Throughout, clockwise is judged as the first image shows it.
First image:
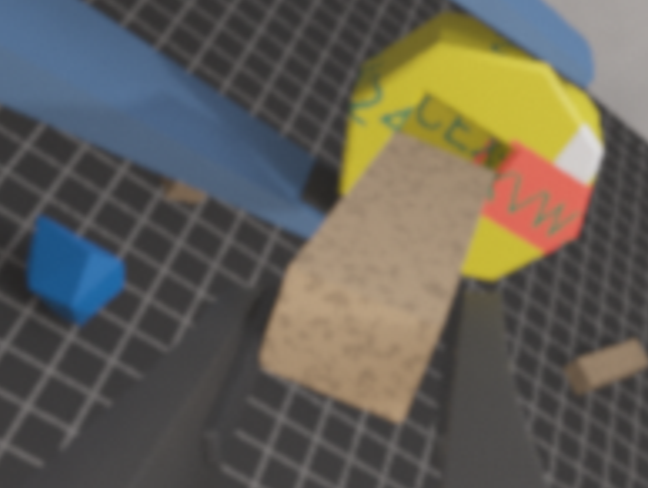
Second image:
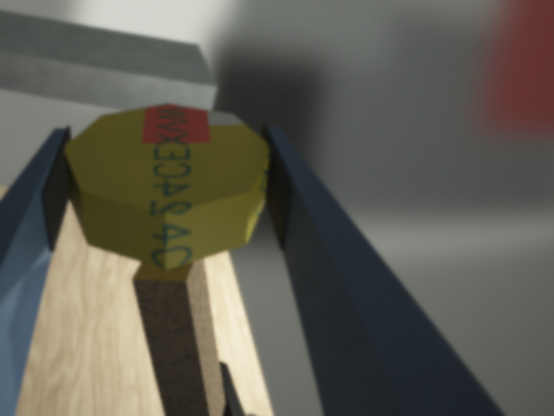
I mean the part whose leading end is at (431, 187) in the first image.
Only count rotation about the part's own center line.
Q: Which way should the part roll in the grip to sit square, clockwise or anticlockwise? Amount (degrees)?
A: Anticlockwise, 21°

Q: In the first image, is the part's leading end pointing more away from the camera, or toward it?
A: Away
